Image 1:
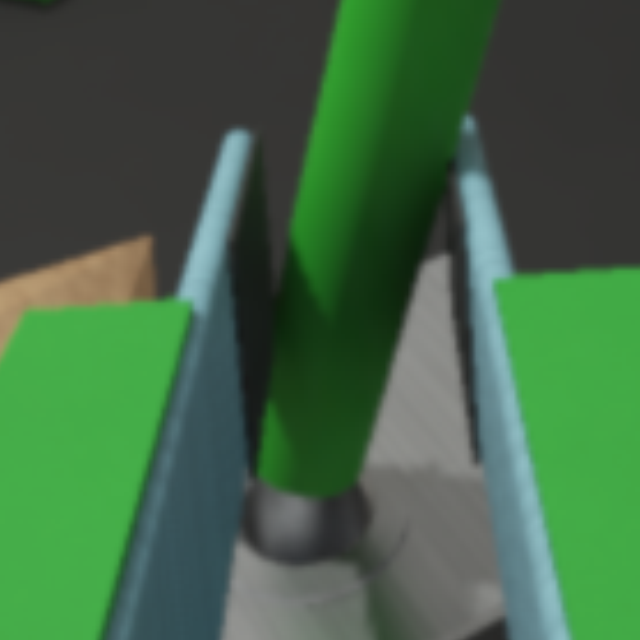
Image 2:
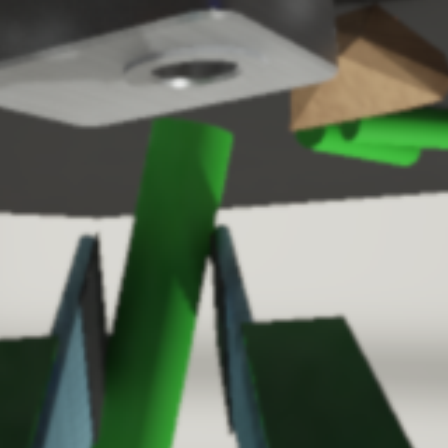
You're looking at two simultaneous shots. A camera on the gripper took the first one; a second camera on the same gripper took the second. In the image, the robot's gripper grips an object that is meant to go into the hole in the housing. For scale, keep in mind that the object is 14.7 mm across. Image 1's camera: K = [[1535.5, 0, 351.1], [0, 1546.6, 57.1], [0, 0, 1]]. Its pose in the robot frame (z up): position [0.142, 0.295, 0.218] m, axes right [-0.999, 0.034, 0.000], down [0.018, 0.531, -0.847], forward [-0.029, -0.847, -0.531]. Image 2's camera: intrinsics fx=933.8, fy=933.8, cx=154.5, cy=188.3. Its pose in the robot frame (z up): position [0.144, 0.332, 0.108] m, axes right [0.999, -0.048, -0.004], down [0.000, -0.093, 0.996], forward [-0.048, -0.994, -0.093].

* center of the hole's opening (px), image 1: [303, 505]
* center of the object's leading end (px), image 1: [305, 448]
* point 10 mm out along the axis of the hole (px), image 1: [295, 449]
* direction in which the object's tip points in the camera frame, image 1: [-0.19, 0.81, 0.55]
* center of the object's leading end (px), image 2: [192, 129]
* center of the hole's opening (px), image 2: [195, 73]
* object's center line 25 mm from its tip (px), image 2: [165, 264]
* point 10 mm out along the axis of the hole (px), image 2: [199, 127]
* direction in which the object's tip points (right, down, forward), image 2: [0.20, -0.97, 0.12]
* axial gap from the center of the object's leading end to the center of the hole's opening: 10.3 mm
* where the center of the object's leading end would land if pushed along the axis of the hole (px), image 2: [188, 74]
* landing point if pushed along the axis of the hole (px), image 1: [312, 505]

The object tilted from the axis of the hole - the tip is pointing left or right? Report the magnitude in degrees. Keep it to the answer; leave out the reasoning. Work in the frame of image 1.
15.1° left

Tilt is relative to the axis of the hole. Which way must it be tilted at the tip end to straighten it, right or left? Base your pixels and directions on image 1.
right

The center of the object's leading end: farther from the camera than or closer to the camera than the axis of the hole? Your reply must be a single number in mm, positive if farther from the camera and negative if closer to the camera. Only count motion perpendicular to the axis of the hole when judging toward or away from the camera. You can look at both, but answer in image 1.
-0.3

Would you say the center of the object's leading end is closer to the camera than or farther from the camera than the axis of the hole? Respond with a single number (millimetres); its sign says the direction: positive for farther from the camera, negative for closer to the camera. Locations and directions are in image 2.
-0.2
